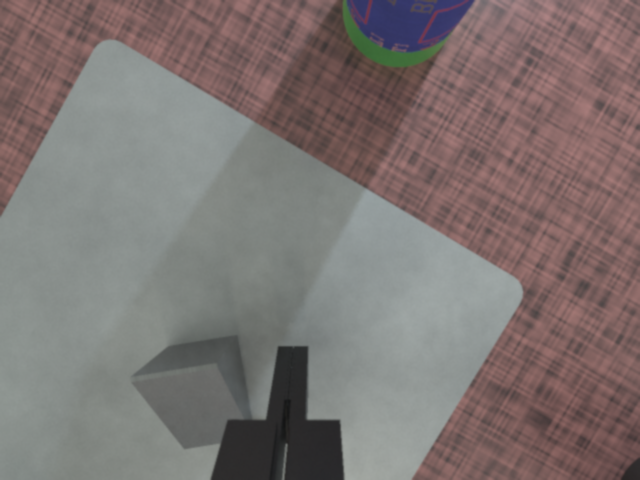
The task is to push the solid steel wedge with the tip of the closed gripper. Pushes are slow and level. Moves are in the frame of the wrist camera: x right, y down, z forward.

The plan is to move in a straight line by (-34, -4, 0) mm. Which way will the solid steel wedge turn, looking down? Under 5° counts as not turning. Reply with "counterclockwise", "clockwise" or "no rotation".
counterclockwise

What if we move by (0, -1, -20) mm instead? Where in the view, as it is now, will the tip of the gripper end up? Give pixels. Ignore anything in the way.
(289, 381)

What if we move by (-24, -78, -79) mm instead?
(158, 136)
